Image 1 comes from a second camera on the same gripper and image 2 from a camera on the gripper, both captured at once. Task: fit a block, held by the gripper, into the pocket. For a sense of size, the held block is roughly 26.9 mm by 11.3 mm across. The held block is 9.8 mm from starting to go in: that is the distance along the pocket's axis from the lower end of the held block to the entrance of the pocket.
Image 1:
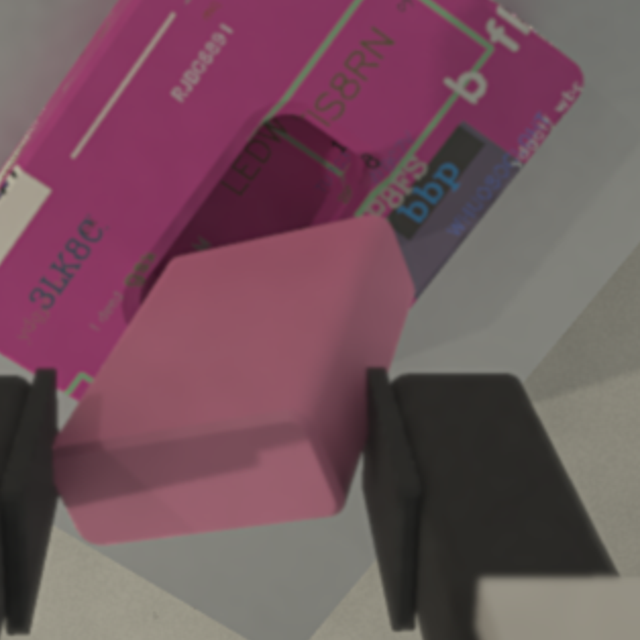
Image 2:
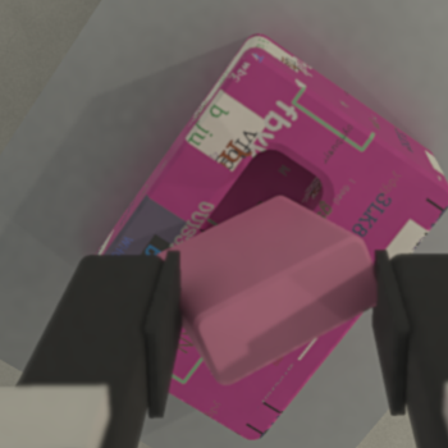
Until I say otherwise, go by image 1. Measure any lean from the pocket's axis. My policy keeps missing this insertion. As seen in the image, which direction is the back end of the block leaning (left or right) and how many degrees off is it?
Left, 19 degrees
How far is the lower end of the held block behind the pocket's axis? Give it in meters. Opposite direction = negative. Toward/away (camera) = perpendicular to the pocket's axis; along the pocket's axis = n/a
0.001
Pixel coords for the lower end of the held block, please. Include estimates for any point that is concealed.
[289, 277]
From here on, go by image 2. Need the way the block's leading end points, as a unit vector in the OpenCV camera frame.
[-0.33, -0.09, 0.94]
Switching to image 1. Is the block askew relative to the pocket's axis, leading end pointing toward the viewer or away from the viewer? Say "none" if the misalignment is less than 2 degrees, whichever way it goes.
toward
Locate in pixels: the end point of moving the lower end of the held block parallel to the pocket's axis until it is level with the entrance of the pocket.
[284, 247]
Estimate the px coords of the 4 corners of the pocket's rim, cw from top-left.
[279, 103], [388, 179], [232, 381], [124, 313]
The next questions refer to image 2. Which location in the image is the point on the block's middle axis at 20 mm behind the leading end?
[260, 280]
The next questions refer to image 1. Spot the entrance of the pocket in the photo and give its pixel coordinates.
[255, 247]
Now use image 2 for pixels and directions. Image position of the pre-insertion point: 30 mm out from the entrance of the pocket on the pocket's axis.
[242, 305]
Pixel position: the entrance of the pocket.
[251, 230]
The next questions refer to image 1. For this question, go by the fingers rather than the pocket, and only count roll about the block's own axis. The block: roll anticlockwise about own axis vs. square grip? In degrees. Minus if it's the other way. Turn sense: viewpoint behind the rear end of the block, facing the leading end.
23
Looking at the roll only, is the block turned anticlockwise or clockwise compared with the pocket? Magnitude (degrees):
34 degrees clockwise
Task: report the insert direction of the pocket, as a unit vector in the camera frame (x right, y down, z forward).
[-0.05, -0.29, 0.96]
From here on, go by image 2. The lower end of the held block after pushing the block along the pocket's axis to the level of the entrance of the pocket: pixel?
[233, 230]
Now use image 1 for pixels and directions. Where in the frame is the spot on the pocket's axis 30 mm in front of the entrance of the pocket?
[268, 353]
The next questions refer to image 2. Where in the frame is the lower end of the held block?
[229, 251]
